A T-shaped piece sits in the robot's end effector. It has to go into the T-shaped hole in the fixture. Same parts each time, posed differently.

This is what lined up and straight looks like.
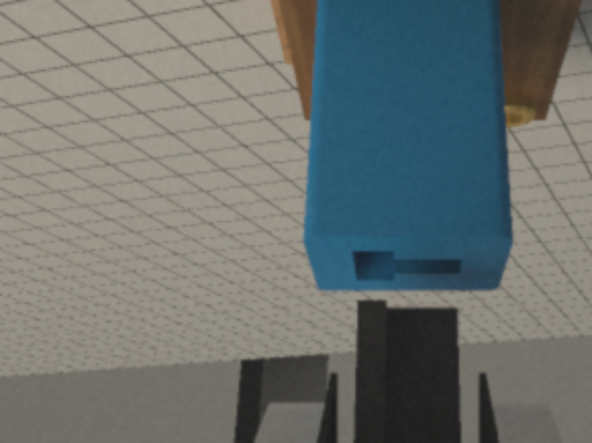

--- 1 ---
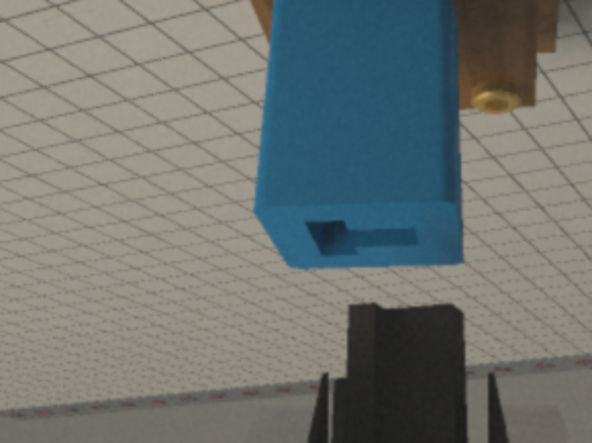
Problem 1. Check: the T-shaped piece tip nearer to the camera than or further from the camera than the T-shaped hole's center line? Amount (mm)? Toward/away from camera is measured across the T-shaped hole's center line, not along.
0.7 mm nearer
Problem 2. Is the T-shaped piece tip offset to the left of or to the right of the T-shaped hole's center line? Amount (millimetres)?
4.6 mm right
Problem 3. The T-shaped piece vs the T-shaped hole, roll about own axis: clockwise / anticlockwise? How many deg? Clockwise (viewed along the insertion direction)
13.8° anticlockwise
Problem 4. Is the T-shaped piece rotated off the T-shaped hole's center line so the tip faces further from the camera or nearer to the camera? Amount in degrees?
1.6° nearer
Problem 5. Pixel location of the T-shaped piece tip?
(411, 311)
